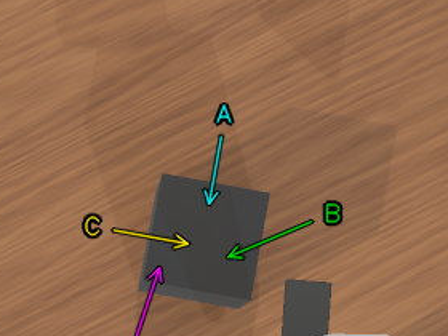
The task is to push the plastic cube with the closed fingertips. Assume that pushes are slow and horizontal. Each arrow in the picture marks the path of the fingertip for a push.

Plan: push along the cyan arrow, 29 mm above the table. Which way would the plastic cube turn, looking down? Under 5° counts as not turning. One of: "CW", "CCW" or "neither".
neither
